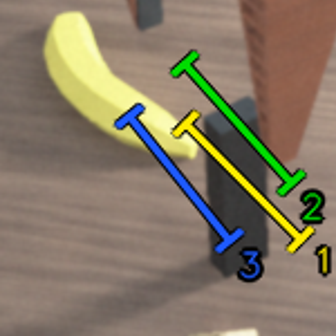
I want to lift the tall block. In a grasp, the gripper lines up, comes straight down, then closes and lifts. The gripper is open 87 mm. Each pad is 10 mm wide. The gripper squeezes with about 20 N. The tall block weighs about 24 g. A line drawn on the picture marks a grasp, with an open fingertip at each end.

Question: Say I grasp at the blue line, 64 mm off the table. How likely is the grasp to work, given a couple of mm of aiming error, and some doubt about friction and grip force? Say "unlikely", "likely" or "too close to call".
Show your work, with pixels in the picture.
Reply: Open fingertips: [129, 116] and [229, 240]
Way in: clear.
Between the pads: nothing. They close 10 mm to the side of it.
Answer: unlikely
